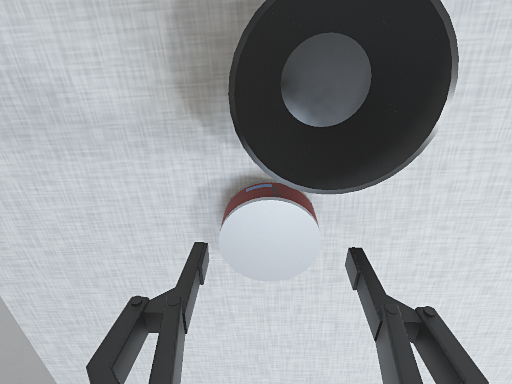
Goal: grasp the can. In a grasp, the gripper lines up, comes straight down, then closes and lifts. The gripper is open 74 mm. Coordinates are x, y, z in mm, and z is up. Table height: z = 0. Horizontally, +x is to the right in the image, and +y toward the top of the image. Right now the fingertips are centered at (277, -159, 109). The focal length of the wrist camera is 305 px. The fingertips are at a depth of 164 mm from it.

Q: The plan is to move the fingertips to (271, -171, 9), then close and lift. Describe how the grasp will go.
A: A finger catches its edge, and pushes it aside.

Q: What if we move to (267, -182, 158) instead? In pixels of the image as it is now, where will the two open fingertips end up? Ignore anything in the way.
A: (169, 366) and (339, 372)

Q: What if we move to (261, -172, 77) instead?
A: (193, 235) and (306, 239)

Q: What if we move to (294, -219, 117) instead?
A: (241, 338) and (363, 343)

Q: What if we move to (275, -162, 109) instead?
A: (204, 256) and (340, 261)
